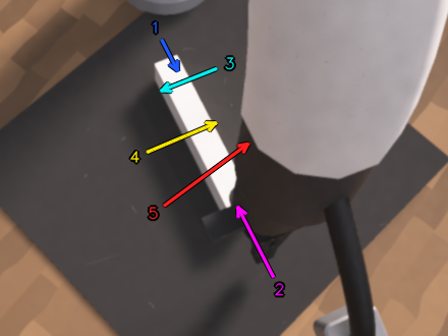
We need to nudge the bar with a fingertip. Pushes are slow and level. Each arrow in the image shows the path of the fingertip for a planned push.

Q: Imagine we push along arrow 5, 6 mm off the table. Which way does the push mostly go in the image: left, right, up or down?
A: right

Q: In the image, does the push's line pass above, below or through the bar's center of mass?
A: Below it

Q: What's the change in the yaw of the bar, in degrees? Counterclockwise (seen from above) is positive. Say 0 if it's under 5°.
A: 39
